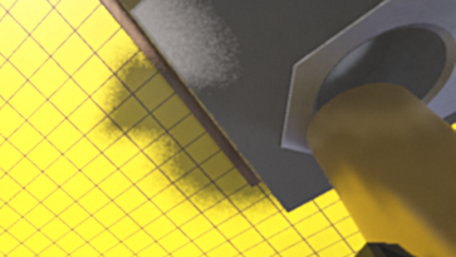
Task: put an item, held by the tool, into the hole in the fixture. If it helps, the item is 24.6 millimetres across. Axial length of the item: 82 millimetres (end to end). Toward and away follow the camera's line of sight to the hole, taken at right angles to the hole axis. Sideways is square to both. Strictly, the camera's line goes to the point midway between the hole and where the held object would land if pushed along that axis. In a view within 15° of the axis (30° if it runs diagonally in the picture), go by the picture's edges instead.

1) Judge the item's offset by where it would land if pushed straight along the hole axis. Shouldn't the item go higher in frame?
Yes

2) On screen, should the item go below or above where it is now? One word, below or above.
above

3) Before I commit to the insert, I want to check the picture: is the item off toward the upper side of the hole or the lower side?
It's off toward the lower side in the picture.

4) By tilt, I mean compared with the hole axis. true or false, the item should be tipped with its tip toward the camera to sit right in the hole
true

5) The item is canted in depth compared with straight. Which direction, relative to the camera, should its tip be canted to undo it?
Toward the camera
